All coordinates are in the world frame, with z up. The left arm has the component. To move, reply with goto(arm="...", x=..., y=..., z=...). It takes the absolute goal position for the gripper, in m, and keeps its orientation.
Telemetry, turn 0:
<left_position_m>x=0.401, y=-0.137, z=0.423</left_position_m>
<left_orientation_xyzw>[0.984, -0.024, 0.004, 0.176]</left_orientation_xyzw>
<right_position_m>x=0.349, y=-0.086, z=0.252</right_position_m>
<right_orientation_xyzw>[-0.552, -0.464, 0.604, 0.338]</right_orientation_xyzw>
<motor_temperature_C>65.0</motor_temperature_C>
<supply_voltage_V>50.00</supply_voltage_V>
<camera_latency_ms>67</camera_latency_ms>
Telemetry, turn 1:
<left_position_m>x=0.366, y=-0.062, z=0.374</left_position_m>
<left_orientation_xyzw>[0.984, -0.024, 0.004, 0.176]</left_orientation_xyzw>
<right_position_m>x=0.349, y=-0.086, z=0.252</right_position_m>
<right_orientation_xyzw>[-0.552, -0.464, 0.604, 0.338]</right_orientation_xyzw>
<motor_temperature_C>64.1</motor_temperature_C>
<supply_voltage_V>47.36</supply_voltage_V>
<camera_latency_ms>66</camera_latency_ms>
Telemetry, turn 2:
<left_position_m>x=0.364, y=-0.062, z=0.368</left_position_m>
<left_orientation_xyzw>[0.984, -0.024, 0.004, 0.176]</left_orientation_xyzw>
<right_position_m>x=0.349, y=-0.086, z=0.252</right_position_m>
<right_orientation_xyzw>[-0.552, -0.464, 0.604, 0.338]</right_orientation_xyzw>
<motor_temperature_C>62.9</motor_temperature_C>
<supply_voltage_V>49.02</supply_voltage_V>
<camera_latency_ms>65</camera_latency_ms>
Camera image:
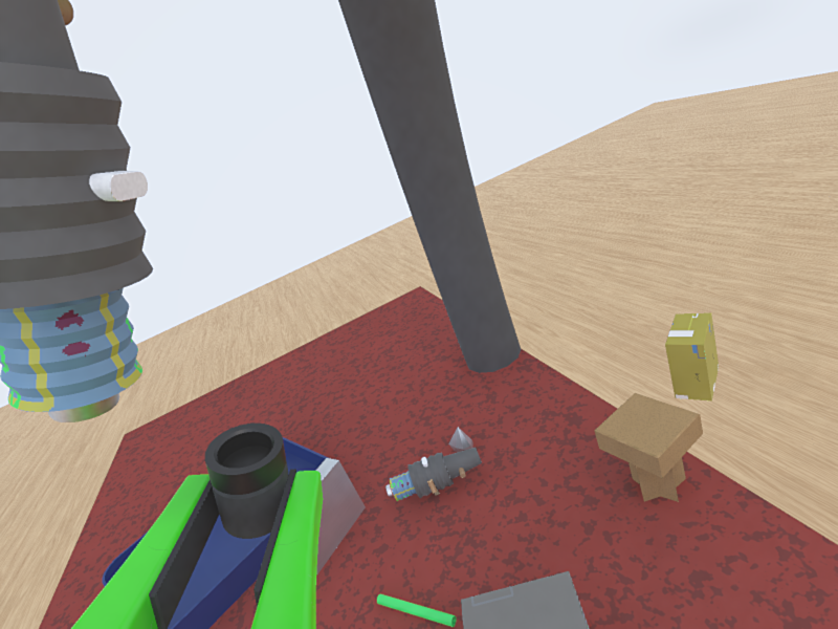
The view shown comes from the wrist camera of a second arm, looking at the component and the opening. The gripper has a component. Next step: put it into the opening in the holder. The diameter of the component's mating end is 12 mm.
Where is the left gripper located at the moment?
x=0.364, y=-0.062, z=0.368

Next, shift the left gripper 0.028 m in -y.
goto(arm="left", x=0.364, y=-0.090, z=0.368)
